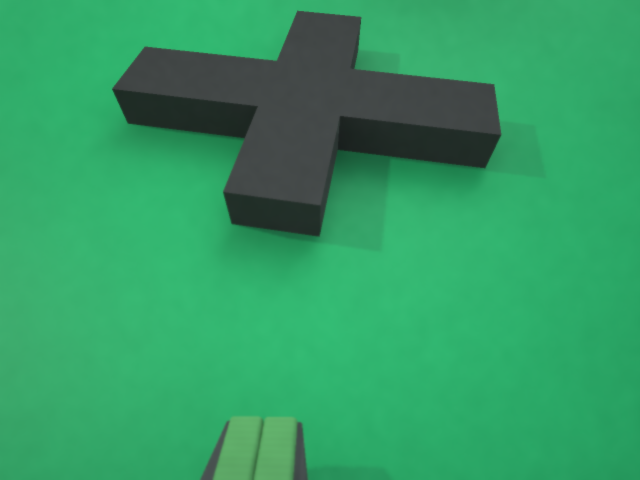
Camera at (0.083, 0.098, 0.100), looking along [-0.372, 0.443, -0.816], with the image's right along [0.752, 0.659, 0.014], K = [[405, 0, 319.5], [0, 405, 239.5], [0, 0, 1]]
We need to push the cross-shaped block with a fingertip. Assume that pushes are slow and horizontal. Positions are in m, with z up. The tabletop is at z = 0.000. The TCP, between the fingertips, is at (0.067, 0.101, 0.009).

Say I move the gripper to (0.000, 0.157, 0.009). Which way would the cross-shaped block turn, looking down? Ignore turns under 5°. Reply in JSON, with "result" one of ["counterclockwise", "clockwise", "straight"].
{"result": "clockwise"}

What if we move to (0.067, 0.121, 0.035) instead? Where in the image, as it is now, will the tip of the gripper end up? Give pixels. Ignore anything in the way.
(334, 328)

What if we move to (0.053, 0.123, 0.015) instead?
(289, 318)

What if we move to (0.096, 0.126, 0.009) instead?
(450, 446)
